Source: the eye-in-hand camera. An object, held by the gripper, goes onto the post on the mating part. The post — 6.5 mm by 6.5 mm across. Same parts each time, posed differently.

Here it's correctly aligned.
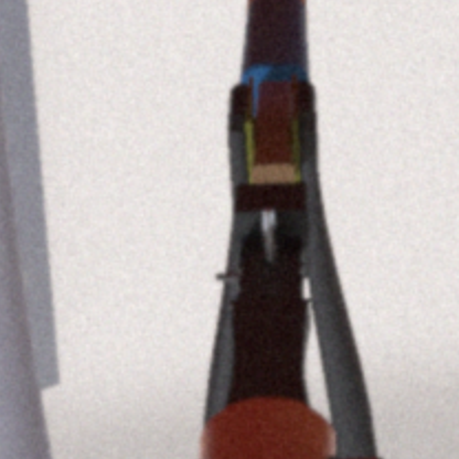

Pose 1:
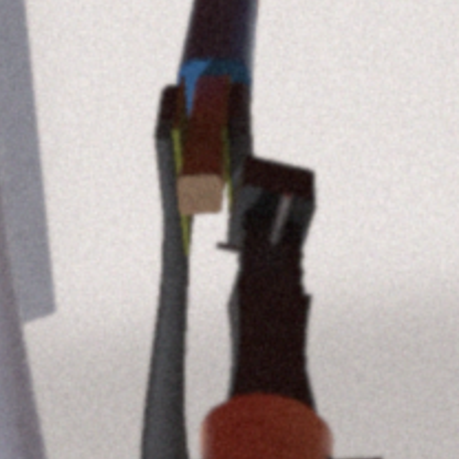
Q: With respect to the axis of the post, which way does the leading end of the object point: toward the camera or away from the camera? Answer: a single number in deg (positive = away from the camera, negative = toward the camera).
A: 0
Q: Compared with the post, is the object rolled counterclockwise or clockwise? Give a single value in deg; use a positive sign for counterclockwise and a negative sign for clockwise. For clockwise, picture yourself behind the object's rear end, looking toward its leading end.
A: -17
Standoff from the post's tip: 3.3 mm

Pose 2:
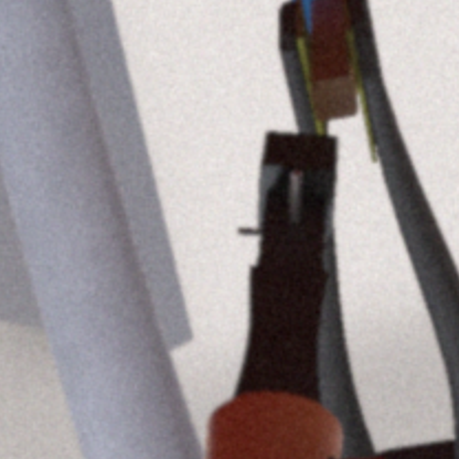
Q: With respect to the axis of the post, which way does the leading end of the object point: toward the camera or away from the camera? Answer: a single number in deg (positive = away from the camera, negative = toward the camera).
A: -5
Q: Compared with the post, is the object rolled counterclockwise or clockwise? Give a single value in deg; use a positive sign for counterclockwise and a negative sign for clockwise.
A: -14
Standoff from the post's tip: 5.0 mm

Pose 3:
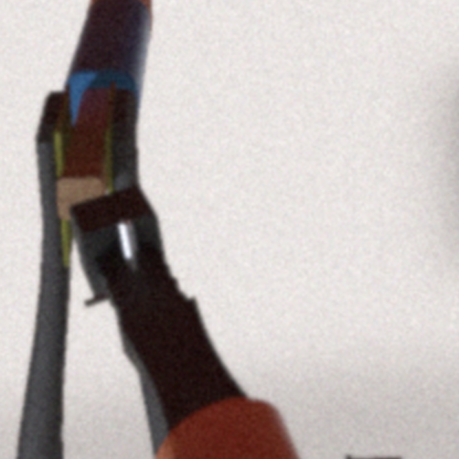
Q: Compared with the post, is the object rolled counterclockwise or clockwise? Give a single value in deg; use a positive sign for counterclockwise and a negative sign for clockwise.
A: 8
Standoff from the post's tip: 6.2 mm
